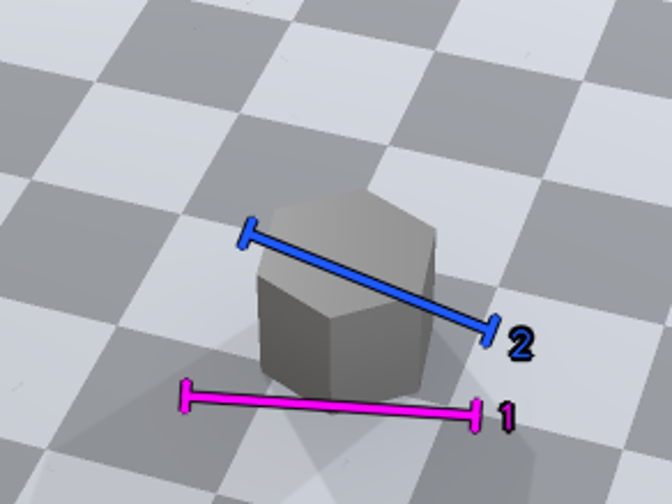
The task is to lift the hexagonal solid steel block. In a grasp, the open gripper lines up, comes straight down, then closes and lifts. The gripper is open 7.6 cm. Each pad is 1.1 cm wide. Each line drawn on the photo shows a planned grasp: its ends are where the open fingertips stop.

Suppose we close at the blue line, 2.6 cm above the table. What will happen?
It's held firmly, and lifts cleanly.
